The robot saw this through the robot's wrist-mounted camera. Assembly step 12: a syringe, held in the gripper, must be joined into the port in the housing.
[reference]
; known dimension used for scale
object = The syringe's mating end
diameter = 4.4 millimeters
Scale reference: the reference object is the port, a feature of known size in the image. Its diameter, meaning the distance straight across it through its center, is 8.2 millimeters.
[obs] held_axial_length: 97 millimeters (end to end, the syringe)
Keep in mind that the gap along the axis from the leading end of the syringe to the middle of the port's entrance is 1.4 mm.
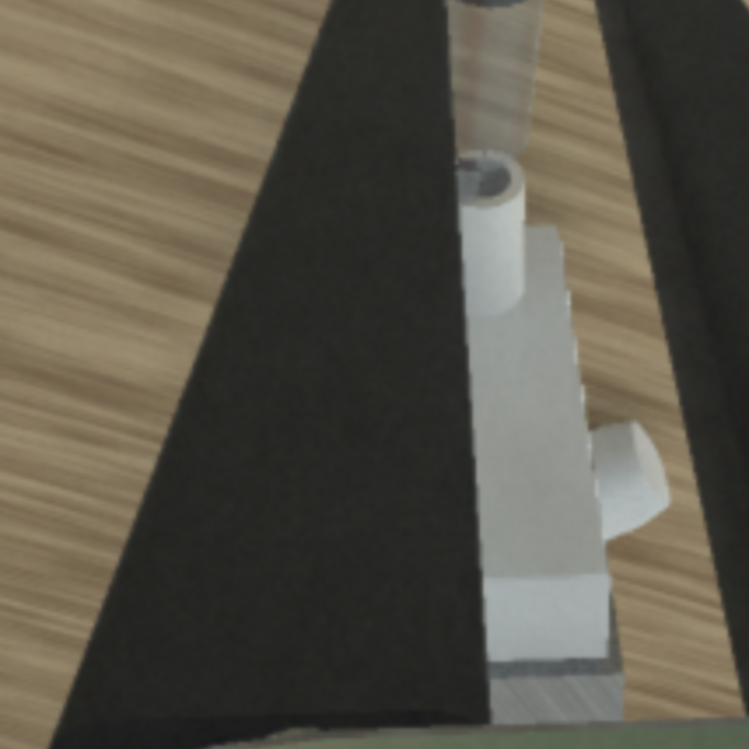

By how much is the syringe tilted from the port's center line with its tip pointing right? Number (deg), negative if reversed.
-5

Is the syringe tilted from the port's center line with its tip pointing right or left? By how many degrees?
Left, 5 degrees

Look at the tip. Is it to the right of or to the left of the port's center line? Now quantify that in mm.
Left, 3 mm

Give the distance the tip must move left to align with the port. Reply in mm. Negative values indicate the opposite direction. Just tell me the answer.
-3

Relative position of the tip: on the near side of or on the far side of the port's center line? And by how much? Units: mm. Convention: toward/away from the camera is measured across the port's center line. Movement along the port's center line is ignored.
Near side, 5 mm

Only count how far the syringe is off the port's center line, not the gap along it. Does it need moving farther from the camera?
Yes.
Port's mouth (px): [483, 178]
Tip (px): [464, 197]
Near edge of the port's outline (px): [483, 198]
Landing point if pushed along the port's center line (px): [465, 205]
